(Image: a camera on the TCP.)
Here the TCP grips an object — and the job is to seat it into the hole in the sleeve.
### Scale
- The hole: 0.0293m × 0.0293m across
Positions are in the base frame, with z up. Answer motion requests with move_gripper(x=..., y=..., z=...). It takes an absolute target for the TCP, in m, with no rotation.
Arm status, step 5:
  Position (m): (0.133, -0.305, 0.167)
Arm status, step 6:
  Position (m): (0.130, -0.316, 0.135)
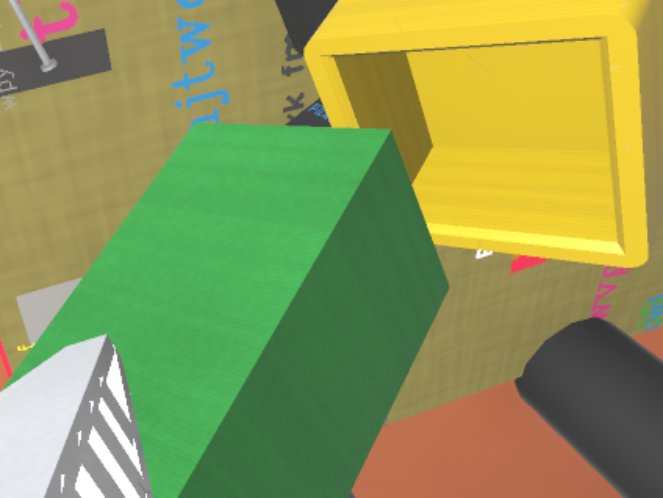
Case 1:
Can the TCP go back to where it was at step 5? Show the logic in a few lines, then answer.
Now at (0.130, -0.316, 0.135)
Move by (0.003, 0.011, 0.032)
x: 0.130 + 0.003 = 0.133
y: -0.316 + 0.011 = -0.305
z: 0.135 + 0.032 = 0.167
So: move_gripper(x=0.133, y=-0.305, z=0.167)
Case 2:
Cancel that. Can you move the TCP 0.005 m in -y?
move_gripper(x=0.130, y=-0.321, z=0.135)
